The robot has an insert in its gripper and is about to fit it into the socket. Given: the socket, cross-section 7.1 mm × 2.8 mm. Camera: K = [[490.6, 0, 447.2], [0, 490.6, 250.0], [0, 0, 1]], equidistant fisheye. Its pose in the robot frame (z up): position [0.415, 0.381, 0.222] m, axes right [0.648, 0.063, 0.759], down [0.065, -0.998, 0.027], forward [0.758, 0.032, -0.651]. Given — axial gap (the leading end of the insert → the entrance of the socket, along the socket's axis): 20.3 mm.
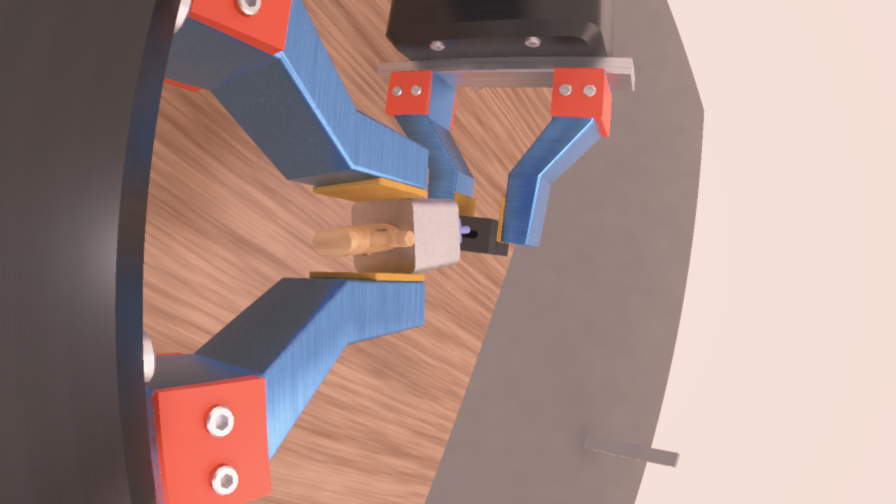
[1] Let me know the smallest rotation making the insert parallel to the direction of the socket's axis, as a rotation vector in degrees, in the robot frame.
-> [-2, 4, -7]
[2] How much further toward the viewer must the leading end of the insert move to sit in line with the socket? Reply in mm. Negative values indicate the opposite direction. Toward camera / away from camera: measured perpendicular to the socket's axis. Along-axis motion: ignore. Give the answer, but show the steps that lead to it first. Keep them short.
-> Leading end at [461, 229], socket at [467, 233]
Gap along the axis ≈ 20.3 mm
Pushed straight in, it lands at [485, 235]
Its miss has a component of 17.4 px toward the viewer
Scale that way ≈ 2.91 px/mm
Offset = 17.4 / 2.91 = 6.0 mm
=> -6.0
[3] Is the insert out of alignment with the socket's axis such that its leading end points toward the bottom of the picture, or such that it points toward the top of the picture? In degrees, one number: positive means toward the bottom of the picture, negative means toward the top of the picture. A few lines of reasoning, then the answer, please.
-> Leading end at [461, 229]
50 mm back along its center line: [347, 240]
If it were straight, that would be at [364, 205]
The difference has a component of 38.7 px toward the bottom of the picture
At about 5.2 px/mm, that's 38.7 / 5.2 = 7.4 mm
Its back end leans asin(7.4 / 50) = 9° that way, so its leading end points toward the top of the picture
=> -9
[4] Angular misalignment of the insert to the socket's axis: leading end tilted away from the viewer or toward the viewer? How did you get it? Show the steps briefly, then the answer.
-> If it were straight, the insert would be seen about 22° from end-on
It's seen about 26° from end-on
Its back end leans 26 - 22 = 4° away from the viewer, so its leading end points toward the viewer
=> toward
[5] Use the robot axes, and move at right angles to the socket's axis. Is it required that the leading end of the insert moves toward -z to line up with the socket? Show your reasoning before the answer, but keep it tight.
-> Move toward the bottom of the picture ≈ 0.7 mm, along [-0.06, -0.98, -0.19]
Move away from the viewer ≈ 6.0 mm, along [-0.29, 0.19, -0.94]
z: 0.7 × -0.19 + 6.0 × -0.94 = -5.8 mm
=> yes
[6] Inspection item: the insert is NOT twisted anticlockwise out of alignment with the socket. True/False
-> False
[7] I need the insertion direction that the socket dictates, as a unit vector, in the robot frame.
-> [0.95, 0.00, -0.30]
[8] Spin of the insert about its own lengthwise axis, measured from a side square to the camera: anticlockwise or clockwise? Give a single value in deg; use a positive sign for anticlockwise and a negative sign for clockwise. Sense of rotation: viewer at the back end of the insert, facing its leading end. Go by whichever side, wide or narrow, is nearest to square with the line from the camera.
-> -3
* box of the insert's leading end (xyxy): [453, 226, 470, 232]
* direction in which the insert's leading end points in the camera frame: [0.47, -0.08, 0.88]
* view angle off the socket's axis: 22°
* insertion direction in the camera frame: [0.39, 0.05, 0.92]
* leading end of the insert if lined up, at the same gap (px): [442, 227]
